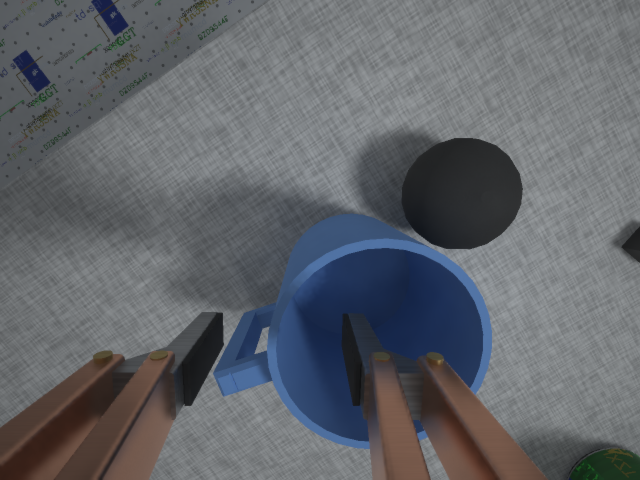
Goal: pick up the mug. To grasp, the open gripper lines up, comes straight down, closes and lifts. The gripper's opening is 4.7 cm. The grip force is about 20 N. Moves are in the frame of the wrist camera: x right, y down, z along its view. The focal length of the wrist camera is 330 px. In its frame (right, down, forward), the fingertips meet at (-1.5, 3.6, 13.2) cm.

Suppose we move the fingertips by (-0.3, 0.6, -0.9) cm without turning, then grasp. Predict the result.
The fingers miss it, and close on air.

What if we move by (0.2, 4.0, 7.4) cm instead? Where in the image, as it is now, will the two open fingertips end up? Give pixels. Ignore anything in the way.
(261, 361) and (337, 361)

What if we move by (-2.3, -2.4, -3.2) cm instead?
(116, 278) and (274, 280)

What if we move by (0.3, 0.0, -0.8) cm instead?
(224, 335) and (350, 335)

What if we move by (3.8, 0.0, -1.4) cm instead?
(320, 339) and (451, 340)

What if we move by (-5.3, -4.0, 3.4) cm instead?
(138, 230) and (232, 231)

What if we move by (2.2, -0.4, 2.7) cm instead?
(286, 304) and (384, 305)

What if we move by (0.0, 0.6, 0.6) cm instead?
(227, 340) and (341, 340)
